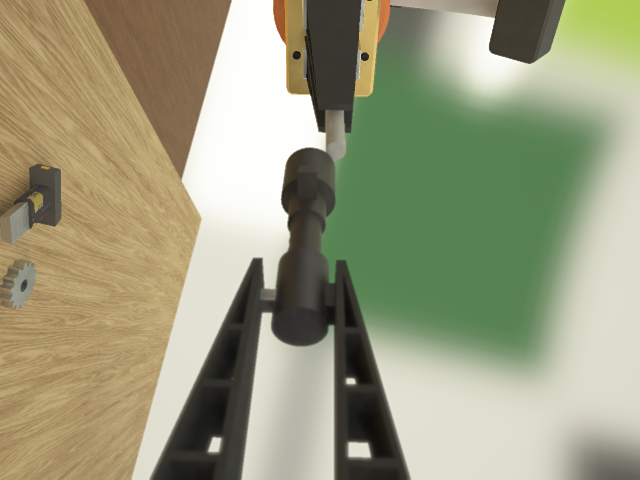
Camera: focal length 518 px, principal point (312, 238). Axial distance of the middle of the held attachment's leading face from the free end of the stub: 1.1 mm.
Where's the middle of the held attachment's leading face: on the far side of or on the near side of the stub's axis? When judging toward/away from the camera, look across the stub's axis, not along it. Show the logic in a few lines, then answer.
Leading end at (309, 169), stub at (335, 151)
Gap along the axis ≈ 1.1 mm
Pushed straight on, it lands at (310, 167)
Its miss has a component of 16.7 px to the far side
Scale that way ≈ 2.31 px/mm
Offset = 16.7 / 2.31 = 7.2 mm
Answer: Far side

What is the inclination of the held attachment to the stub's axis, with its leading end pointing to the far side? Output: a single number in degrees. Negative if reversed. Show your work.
If it were straight, the held attachment would be seen about 32° from end-on
It's seen about 31° from end-on
Its tail end leans 32 - 31 = 1° to the near side, so its leading end points to the far side
Answer: 1

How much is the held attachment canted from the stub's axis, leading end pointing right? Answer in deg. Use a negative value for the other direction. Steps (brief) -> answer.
Leading end at (309, 169)
50 mm back along its center line: (304, 254)
If it were straight, that would be at (306, 257)
The difference has a component of 2.1 px left
At about 3.31 px/mm, that's 2.1 / 3.31 = 0.6 mm
Its tail end leans asin(0.6 / 50) = 1° that way, so its leading end points right
Answer: 1
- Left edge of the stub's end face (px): (325, 151)
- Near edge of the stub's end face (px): (336, 142)
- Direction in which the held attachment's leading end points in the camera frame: [0.03, -0.62, 0.78]
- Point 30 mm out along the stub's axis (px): (337, 198)
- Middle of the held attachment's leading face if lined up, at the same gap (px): (335, 152)
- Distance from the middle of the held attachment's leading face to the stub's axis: 12.0 mm
